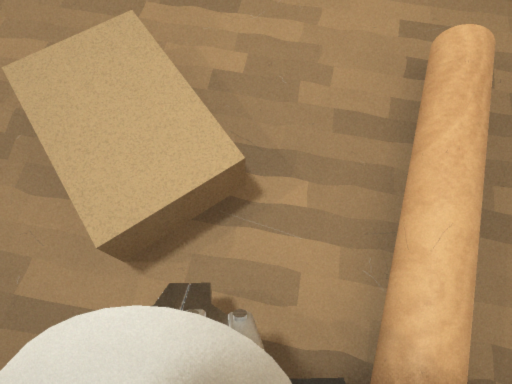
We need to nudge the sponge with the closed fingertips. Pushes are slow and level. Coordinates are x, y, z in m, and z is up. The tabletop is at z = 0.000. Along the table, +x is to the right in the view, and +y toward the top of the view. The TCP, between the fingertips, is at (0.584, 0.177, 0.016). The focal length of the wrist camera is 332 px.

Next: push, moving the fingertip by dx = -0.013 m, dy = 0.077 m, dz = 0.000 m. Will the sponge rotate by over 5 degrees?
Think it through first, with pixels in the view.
The push goes from (191, 306) to (174, 137).
In the view, it goes mostly up.
The center of mass is at (128, 128).
The push's line passes right of the center of mass.
Pushing up, right of the center of mass, turns it counterclockwise.
Answer: Yes.
